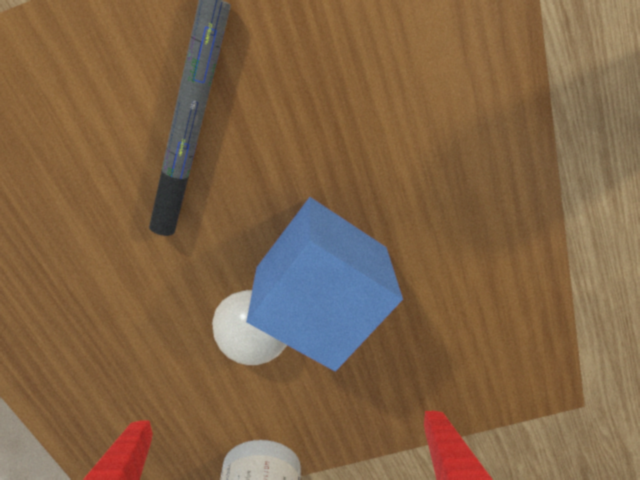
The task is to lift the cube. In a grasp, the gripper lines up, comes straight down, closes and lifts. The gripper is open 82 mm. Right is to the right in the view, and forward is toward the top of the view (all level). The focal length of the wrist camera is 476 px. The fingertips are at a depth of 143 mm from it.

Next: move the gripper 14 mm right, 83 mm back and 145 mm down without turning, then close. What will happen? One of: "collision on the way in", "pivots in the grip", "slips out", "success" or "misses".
slips out

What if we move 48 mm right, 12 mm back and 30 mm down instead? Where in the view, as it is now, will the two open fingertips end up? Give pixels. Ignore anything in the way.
(310, 382) and (531, 375)

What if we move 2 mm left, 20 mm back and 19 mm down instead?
(171, 427) and (402, 419)
